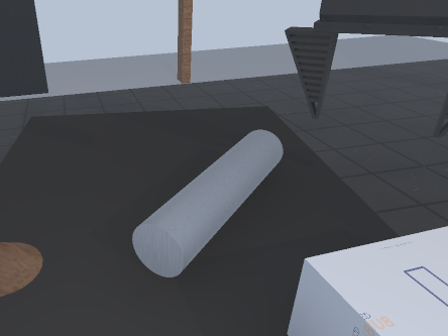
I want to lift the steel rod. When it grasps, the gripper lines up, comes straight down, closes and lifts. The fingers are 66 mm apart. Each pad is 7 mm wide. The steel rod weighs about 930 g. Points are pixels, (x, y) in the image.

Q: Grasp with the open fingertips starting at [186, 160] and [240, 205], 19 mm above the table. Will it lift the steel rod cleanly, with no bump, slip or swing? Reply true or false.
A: false
